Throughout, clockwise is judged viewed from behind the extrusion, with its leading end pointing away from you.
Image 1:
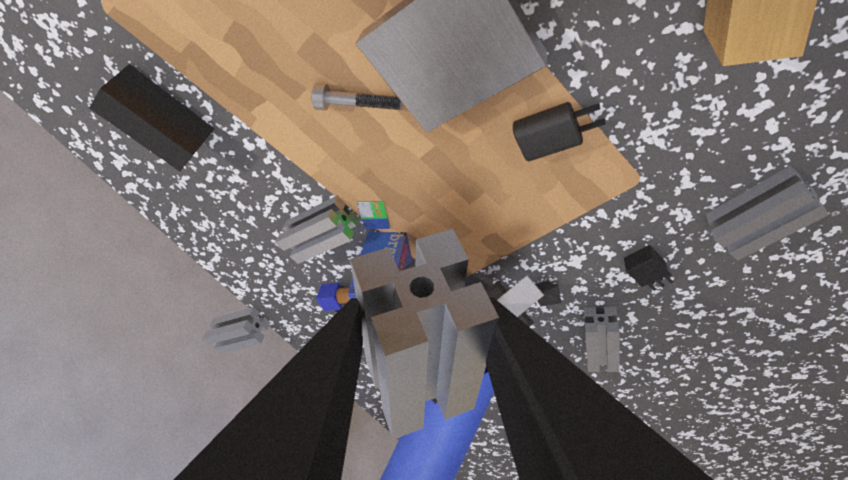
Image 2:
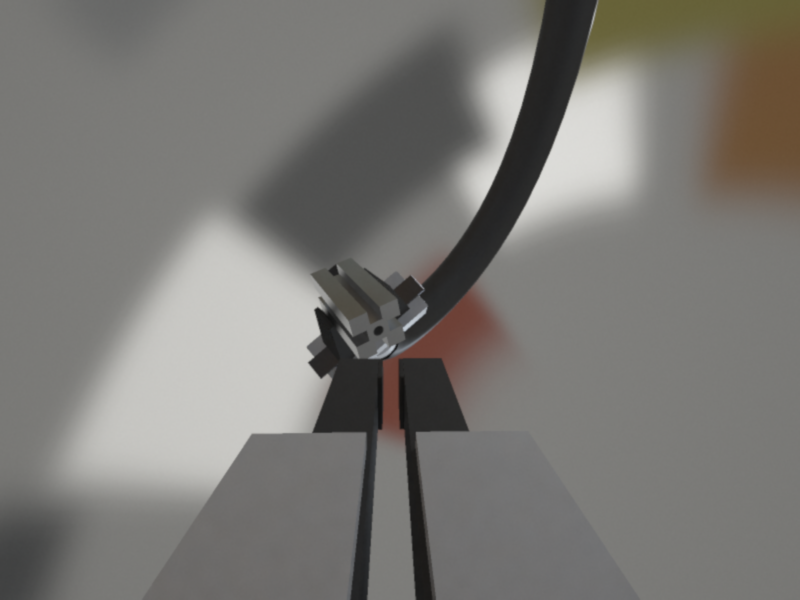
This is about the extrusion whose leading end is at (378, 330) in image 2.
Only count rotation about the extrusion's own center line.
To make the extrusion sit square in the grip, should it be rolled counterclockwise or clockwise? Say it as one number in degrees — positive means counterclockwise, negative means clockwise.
-20
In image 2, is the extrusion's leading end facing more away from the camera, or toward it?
Toward
